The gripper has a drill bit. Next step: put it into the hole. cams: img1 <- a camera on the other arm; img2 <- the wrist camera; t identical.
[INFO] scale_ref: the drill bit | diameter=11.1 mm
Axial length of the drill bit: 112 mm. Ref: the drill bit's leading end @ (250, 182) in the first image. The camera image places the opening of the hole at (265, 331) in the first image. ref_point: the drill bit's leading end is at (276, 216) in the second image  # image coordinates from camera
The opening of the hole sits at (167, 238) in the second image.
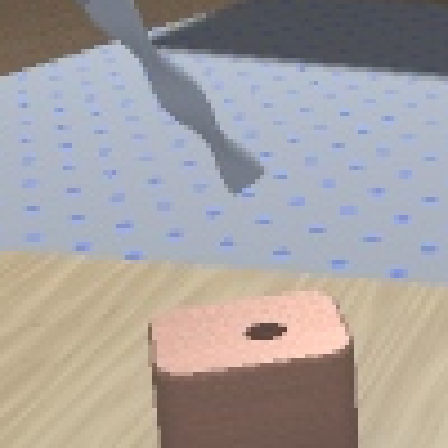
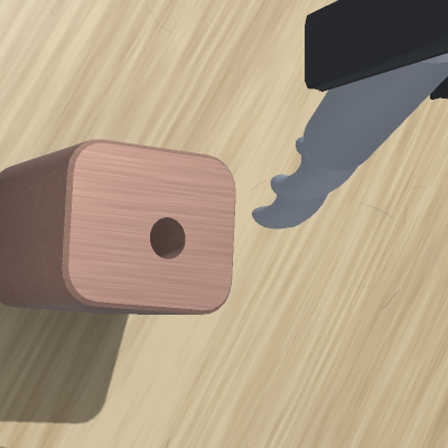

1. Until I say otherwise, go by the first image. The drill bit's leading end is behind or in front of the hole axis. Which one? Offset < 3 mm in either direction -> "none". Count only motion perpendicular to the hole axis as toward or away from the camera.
none
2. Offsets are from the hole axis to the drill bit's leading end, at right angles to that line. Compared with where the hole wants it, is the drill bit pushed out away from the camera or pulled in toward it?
Pushed out
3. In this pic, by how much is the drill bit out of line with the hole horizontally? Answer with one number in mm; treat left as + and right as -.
+0.9 mm
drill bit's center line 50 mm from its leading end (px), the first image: (129, 31)
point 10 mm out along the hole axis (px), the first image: (262, 298)
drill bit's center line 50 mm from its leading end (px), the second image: (322, 158)
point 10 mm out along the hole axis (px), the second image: (190, 235)
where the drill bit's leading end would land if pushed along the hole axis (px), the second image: (165, 231)
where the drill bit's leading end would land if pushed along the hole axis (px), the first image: (261, 329)
